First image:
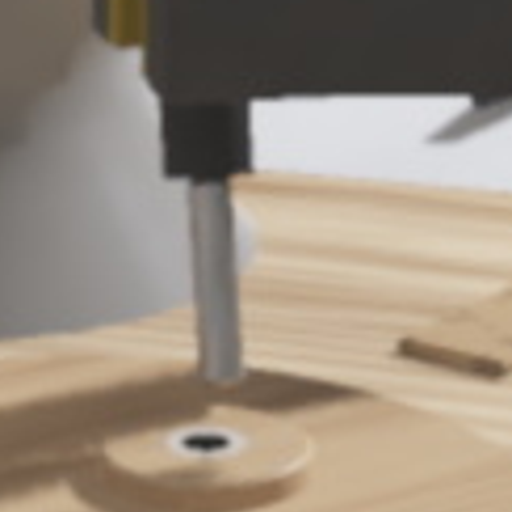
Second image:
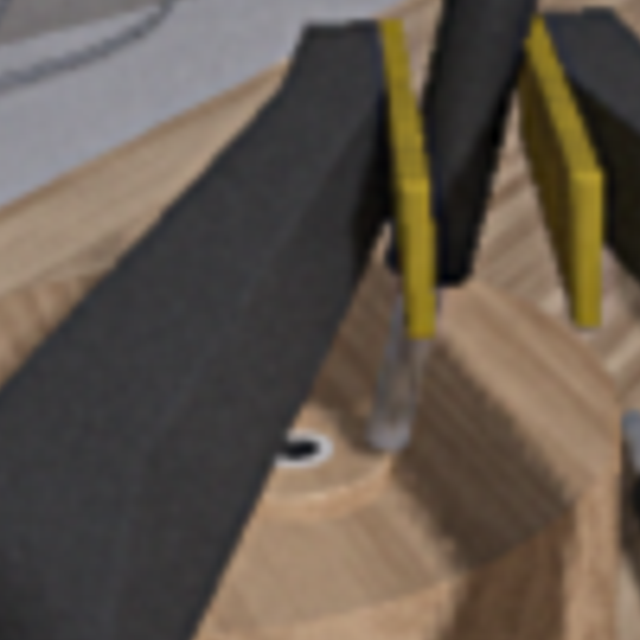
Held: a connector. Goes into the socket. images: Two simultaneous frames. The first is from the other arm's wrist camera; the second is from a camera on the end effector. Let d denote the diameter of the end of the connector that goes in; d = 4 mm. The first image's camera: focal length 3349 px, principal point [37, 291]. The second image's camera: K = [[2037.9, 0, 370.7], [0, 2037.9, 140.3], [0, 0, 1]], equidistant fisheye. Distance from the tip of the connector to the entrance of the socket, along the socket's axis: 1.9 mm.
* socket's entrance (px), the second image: [296, 449]
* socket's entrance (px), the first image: [205, 442]
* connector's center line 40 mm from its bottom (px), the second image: [482, 33]
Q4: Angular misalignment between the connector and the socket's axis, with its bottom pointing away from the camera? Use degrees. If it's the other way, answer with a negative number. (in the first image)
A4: -14.3
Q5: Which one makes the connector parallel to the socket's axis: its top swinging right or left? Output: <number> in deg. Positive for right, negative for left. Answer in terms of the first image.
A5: 3.4
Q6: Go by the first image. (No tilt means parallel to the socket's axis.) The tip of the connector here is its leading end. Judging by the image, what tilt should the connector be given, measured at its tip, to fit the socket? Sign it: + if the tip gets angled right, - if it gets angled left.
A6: -3.4°
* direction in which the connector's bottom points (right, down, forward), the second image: [-0.21, 0.92, 0.33]
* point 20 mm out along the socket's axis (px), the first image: [204, 216]
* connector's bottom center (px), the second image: [384, 444]
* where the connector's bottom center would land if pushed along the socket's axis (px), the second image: [385, 463]
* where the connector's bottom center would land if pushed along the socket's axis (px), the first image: [222, 405]
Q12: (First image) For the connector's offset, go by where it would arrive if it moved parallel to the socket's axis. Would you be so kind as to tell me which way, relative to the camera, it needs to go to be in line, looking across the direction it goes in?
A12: Toward the camera
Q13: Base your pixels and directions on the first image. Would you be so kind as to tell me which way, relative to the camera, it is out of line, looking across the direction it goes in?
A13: Away from the camera
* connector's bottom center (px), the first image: [222, 384]
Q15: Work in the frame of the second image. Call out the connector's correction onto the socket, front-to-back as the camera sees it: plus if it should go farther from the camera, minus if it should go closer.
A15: +3.7 mm
